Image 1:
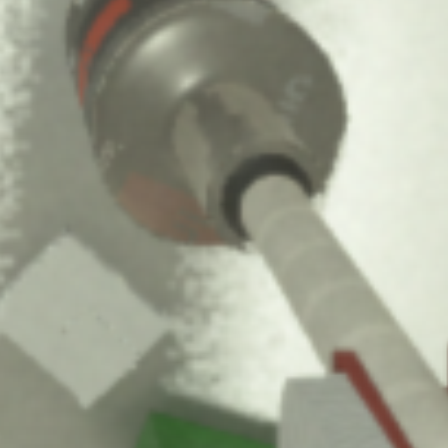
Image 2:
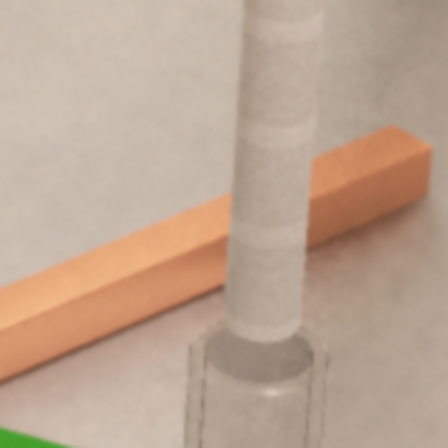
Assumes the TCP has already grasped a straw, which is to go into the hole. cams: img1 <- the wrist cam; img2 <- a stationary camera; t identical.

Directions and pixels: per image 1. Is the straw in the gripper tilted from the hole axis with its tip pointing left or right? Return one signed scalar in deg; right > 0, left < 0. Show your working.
Tip at (273, 208)
50 mm back along its center line: (384, 383)
If it were straight, that would be at (384, 383)
The difference has a component of 0.0 px right
At about 11.61 px/mm, that's 0.0 / 11.61 = 0.0 mm
Its rear end leans asin(0.0 / 50) = 0° that way
=> 0
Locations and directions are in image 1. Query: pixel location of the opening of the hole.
(267, 199)
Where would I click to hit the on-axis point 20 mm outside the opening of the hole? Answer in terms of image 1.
(302, 253)
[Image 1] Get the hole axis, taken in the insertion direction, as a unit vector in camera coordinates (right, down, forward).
[-0.03, -0.31, 0.95]
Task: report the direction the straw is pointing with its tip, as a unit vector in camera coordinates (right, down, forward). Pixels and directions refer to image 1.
[-0.03, -0.31, 0.95]
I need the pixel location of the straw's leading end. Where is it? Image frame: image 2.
(261, 321)
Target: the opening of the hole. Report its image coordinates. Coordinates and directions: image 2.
(259, 352)
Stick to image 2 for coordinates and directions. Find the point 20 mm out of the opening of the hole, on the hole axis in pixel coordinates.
(270, 187)
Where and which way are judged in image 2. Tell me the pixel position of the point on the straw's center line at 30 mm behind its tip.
(279, 65)
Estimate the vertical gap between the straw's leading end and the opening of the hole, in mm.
3.9 mm
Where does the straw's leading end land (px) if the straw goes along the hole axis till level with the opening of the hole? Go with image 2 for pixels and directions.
(259, 352)
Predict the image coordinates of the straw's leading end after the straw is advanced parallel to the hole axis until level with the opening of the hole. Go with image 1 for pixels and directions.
(267, 199)
